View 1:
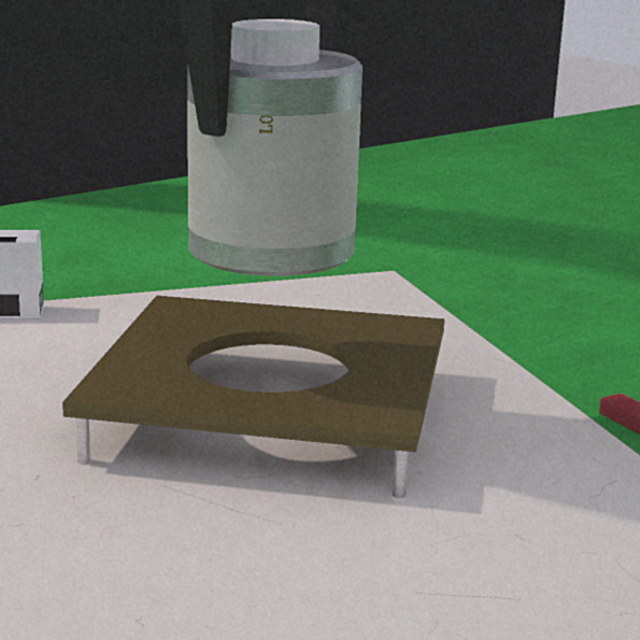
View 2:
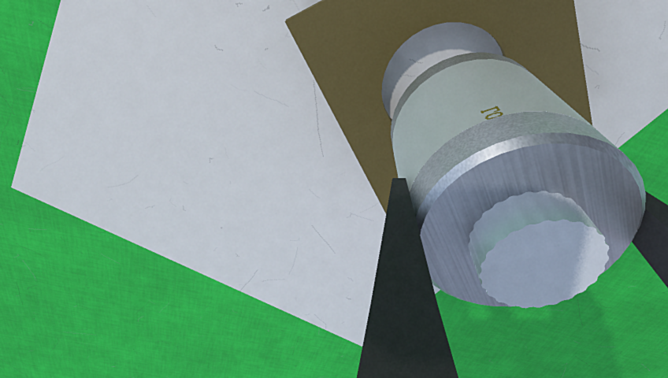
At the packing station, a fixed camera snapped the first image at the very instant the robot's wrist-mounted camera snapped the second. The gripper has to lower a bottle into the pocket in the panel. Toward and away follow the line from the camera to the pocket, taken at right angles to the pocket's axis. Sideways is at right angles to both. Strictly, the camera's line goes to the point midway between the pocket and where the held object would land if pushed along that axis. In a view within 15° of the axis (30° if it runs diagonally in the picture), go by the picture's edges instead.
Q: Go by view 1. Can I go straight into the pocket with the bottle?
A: Yes. It's lined up and straight, so push it straight in.
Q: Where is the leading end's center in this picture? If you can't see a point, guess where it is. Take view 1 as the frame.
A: [271, 252]
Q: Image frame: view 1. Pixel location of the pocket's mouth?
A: [268, 360]
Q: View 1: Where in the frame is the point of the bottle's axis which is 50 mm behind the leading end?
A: [273, 122]
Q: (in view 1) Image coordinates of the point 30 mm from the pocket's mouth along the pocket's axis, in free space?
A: [269, 288]
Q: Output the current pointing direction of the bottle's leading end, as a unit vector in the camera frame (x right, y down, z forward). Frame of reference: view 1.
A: [-0.02, 0.92, 0.38]
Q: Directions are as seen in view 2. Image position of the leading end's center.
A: [464, 125]
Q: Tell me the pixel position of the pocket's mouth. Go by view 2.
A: [444, 88]
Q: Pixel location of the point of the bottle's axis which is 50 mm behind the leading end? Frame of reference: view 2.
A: [500, 190]
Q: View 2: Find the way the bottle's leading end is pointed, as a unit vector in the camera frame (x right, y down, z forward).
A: [0.03, -0.56, 0.83]
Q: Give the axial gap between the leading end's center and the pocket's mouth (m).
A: 0.045 m
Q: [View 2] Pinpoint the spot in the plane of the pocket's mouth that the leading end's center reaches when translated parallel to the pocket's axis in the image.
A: [444, 88]
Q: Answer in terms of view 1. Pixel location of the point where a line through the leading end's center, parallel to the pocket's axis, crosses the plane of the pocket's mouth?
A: [269, 360]
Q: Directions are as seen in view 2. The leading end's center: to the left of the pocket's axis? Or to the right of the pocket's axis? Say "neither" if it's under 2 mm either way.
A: neither
